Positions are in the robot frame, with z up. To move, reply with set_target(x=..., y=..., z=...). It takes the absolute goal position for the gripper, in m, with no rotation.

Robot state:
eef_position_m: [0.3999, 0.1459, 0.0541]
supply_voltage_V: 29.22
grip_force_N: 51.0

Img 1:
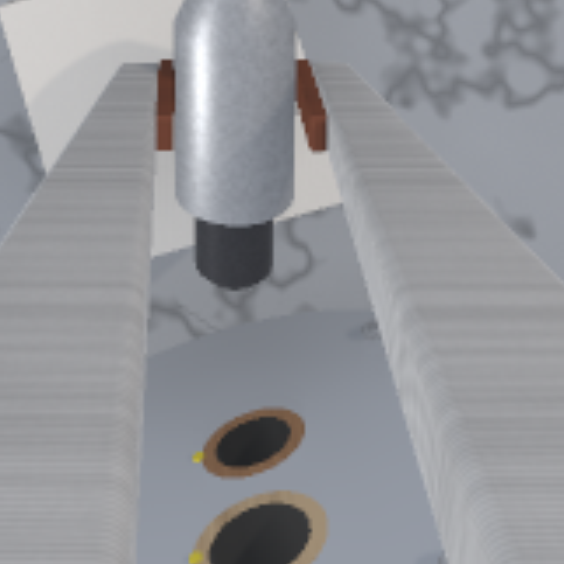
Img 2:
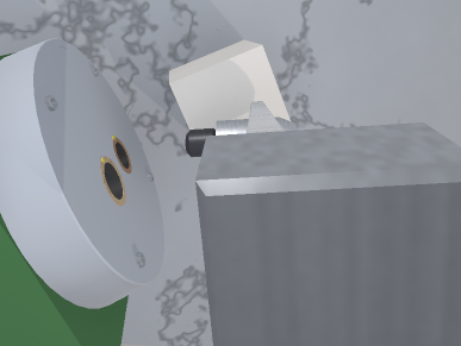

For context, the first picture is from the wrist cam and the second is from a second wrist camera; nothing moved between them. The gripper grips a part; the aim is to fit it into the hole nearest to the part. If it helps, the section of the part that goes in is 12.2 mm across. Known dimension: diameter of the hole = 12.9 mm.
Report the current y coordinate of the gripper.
0.1459 m
